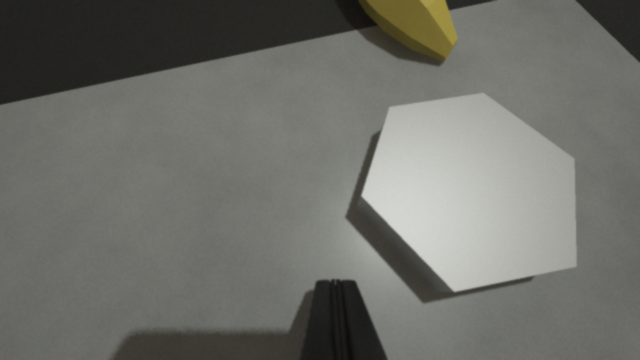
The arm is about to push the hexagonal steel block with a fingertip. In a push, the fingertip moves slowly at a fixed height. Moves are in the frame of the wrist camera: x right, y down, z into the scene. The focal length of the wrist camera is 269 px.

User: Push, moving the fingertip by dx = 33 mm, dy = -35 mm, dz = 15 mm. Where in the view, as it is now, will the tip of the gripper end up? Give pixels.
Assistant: (427, 170)

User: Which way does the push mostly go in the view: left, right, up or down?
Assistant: up

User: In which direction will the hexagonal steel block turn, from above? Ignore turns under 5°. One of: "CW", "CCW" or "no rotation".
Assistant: CW

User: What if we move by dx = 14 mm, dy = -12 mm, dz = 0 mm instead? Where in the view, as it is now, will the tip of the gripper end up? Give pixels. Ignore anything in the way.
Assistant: (382, 243)

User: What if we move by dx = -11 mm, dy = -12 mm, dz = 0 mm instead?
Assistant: (298, 243)
